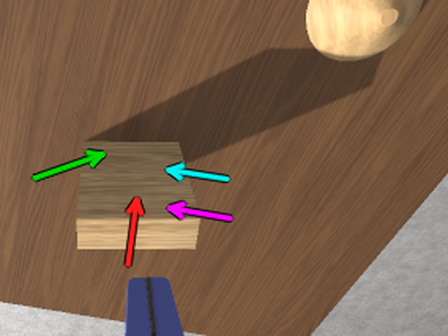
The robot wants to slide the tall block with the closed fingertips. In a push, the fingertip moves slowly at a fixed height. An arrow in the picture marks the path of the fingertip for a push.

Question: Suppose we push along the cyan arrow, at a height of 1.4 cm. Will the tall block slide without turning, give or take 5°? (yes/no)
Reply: yes
